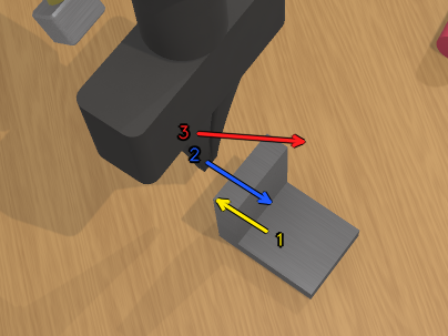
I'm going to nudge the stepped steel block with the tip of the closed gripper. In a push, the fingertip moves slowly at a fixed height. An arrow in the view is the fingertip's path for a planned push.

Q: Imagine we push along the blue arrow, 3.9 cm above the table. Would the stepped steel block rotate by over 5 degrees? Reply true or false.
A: false
